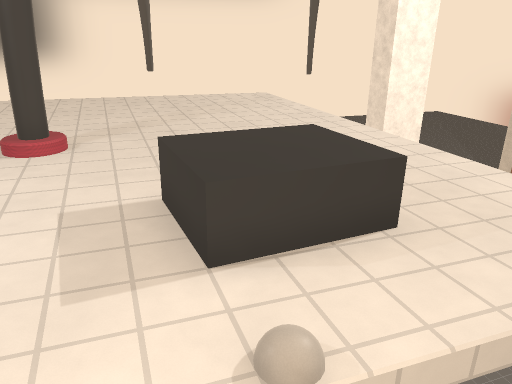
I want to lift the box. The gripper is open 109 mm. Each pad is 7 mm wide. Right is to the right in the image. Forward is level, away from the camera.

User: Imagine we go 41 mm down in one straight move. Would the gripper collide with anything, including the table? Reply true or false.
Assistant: false
